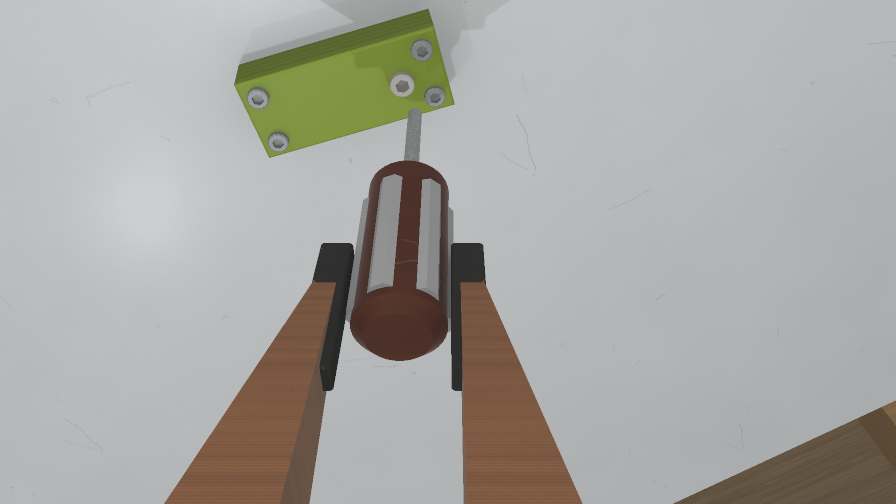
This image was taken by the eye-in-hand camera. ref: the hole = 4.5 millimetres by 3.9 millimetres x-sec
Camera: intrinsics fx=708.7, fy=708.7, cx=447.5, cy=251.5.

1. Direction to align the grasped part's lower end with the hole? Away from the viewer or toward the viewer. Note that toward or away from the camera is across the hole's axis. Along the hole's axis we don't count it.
toward
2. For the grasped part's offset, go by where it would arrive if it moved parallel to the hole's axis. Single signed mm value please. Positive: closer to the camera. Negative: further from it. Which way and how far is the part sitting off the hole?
-5
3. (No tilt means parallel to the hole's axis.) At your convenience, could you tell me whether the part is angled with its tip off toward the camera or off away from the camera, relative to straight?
Toward
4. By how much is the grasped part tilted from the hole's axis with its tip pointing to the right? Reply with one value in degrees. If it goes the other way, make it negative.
8
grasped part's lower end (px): (415, 112)
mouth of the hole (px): (402, 86)
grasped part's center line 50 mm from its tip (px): (407, 216)
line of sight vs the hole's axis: 26°
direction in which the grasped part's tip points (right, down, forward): [0.00, -0.67, 0.74]
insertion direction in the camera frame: [-0.13, -0.62, 0.77]
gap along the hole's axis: 1.0 cm
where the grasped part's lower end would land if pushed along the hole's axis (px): (412, 98)
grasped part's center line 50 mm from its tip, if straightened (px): (434, 206)
